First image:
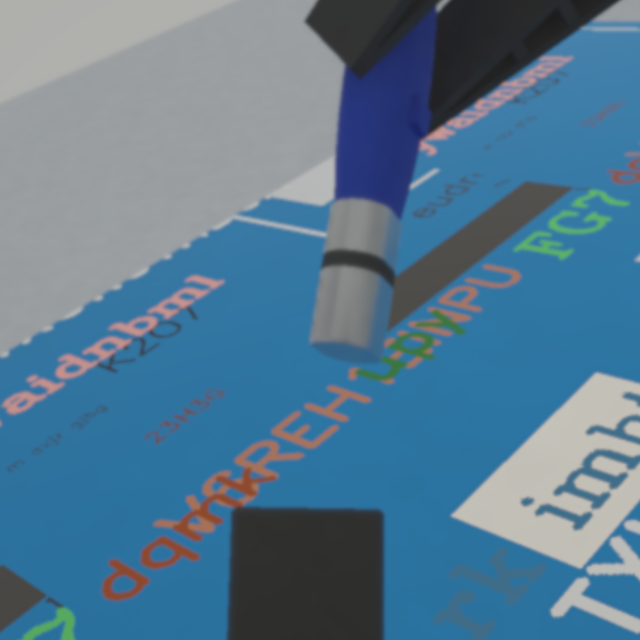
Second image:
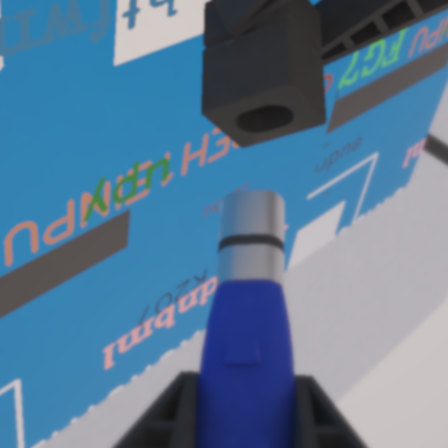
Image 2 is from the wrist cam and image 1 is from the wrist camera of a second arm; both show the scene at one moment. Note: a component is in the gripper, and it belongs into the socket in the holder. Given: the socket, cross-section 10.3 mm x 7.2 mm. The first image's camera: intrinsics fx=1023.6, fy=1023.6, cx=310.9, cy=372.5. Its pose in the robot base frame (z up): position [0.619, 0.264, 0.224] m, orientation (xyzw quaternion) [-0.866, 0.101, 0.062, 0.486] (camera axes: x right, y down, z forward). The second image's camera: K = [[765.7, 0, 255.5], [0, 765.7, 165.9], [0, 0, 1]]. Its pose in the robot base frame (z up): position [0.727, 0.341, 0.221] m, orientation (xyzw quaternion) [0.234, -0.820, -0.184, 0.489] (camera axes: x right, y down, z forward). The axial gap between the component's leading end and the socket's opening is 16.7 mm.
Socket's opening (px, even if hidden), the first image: (307, 515)
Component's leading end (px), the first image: (346, 352)
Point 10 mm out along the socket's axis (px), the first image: (309, 415)
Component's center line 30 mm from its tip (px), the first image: (386, 84)
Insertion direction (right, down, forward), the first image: [-0.02, 0.98, -0.22]
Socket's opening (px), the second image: (264, 119)
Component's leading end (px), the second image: (252, 201)
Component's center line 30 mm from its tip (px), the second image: (246, 395)
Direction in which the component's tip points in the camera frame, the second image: [0.03, -0.80, 0.59]
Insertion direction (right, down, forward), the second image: [-0.01, -0.88, 0.48]
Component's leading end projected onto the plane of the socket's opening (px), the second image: (251, 109)
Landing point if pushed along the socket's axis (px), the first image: (344, 516)

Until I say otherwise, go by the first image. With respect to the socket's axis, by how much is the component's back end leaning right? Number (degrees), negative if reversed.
8

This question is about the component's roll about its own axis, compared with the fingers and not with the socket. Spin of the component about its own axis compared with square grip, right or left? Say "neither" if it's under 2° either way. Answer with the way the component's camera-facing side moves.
Right

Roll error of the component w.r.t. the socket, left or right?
Left

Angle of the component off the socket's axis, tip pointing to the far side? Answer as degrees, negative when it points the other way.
2

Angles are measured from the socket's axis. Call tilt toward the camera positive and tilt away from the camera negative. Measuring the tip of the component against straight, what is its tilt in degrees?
-2°

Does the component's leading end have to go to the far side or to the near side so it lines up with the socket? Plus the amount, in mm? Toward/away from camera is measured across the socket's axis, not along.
Near side, 0.4 mm

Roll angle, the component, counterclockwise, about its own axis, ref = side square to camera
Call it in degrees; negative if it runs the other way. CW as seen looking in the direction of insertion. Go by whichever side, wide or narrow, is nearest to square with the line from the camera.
-21
